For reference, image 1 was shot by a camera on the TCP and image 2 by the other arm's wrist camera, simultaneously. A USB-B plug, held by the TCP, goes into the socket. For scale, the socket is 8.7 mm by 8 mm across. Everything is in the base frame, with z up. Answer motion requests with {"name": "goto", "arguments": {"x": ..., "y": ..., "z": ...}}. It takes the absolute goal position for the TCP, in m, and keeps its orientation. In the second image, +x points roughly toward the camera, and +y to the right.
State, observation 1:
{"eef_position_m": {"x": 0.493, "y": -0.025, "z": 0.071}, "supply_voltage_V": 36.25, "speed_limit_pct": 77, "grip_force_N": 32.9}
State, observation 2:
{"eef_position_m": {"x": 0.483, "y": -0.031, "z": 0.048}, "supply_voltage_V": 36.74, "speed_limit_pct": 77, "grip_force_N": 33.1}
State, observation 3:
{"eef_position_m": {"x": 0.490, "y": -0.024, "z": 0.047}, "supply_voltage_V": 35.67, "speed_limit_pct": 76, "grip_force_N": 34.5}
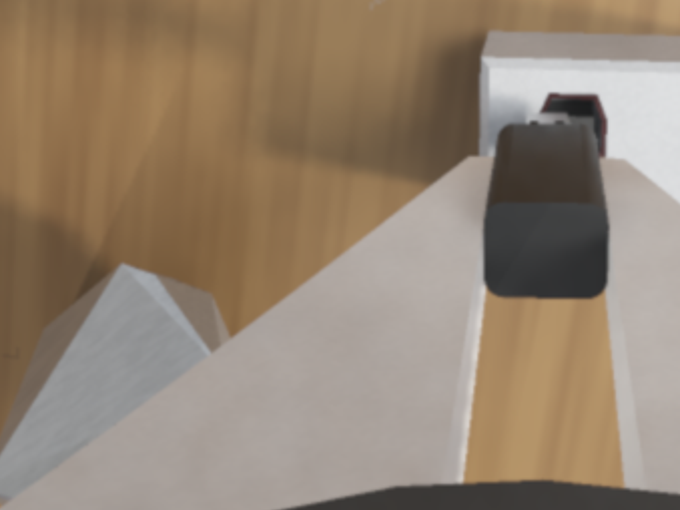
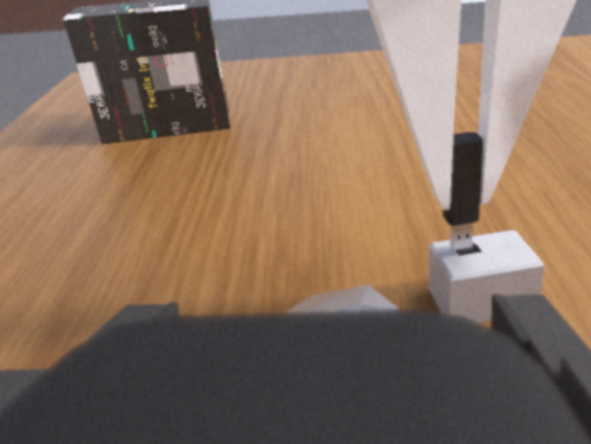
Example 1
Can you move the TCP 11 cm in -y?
{"name": "goto", "arguments": {"x": 0.490, "y": -0.134, "z": 0.047}}
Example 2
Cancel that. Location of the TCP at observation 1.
{"x": 0.493, "y": -0.025, "z": 0.071}
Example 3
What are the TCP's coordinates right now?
{"x": 0.490, "y": -0.024, "z": 0.047}
